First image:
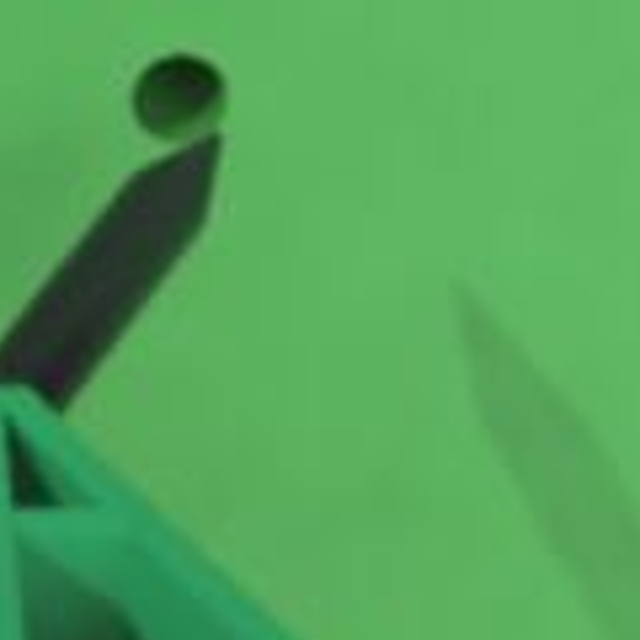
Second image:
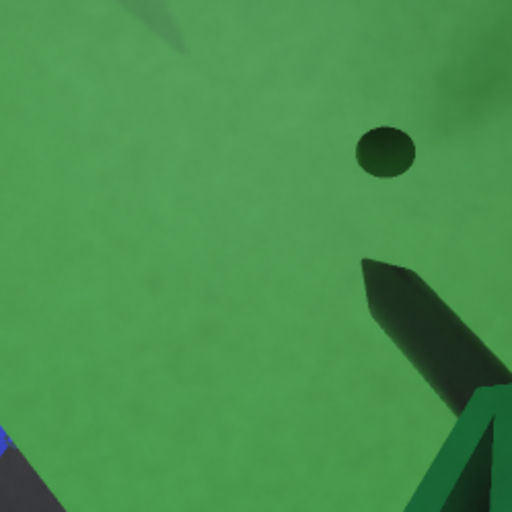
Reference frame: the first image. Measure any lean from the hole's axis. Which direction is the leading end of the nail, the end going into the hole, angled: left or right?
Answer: right
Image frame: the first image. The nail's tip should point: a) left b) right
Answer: a
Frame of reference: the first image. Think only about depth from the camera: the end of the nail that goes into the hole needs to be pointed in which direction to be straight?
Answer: Away from the camera
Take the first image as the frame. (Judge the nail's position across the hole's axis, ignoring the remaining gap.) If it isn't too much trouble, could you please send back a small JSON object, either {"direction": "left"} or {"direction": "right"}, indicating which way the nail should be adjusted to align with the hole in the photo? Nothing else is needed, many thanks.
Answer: {"direction": "left"}
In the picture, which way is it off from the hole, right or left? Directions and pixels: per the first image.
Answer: right
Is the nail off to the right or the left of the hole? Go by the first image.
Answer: It's off to the right.
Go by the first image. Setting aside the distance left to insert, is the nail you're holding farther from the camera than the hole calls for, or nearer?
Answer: Nearer
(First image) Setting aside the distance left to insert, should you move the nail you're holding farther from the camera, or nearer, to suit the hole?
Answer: Farther
